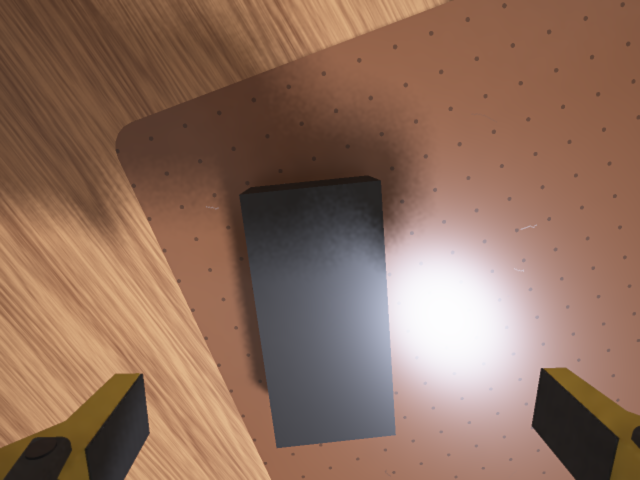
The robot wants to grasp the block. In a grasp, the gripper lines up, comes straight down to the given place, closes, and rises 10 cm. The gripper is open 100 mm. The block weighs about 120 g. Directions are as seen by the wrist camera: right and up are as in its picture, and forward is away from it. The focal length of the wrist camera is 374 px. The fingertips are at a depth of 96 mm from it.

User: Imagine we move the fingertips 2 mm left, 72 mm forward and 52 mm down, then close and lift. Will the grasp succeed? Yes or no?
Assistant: No
